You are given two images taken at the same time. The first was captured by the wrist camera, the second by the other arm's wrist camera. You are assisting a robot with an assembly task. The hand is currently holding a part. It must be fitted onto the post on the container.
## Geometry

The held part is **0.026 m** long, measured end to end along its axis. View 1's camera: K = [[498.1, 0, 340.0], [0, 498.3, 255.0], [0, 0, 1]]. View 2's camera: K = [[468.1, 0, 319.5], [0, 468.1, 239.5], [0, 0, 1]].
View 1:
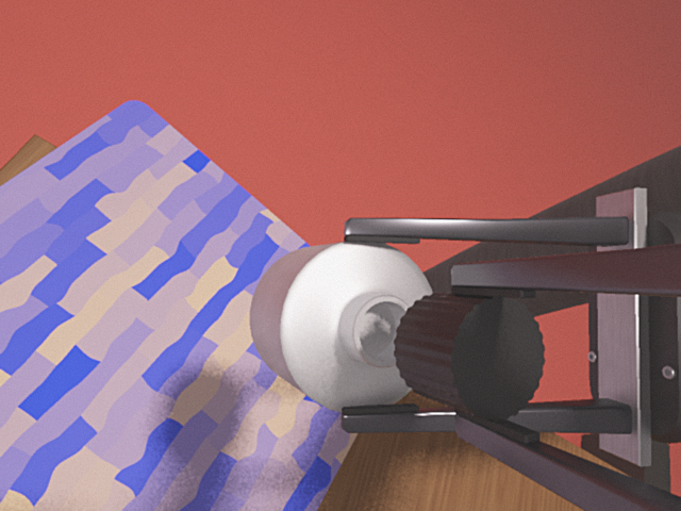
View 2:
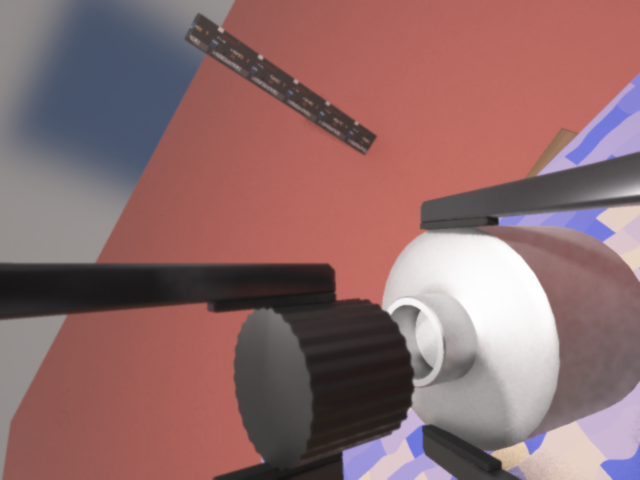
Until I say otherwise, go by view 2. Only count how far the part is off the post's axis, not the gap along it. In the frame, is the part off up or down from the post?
down
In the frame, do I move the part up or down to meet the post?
up
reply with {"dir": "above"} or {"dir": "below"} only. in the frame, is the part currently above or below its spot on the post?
{"dir": "below"}
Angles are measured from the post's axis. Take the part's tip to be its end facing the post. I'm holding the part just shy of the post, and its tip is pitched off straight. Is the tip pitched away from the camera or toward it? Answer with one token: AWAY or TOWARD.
AWAY
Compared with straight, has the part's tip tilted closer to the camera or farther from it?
Farther from the camera.
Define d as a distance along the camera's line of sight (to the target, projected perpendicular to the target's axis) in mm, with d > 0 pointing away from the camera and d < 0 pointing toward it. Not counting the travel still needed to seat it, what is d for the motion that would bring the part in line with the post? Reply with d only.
5.8
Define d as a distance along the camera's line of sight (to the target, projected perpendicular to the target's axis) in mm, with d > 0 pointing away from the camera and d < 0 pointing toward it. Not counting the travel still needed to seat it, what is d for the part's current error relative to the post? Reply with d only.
-5.8
